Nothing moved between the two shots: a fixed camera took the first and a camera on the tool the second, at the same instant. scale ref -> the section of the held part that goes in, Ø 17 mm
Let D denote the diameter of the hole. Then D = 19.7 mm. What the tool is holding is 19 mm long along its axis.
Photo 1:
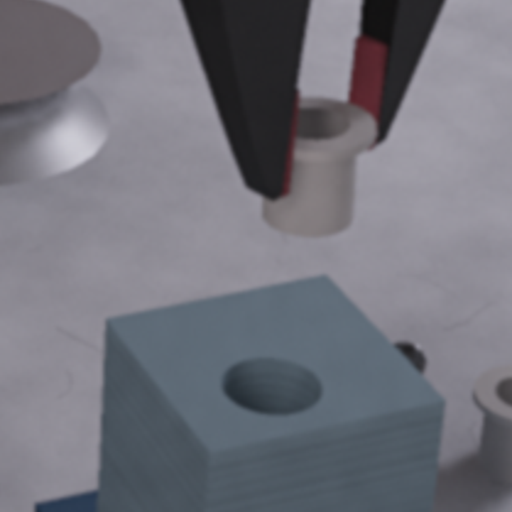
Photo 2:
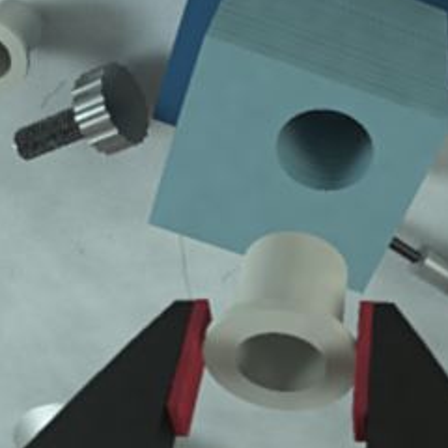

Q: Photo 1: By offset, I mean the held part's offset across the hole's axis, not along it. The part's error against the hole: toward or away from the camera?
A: Toward
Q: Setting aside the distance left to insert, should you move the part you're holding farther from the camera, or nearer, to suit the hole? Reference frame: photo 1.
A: Farther
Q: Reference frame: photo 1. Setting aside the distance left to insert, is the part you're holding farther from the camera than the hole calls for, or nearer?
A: Nearer
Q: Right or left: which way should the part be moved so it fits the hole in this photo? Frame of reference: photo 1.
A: left
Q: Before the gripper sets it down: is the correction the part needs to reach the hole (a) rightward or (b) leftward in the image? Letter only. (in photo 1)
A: b
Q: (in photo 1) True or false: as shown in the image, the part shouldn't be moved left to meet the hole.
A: False
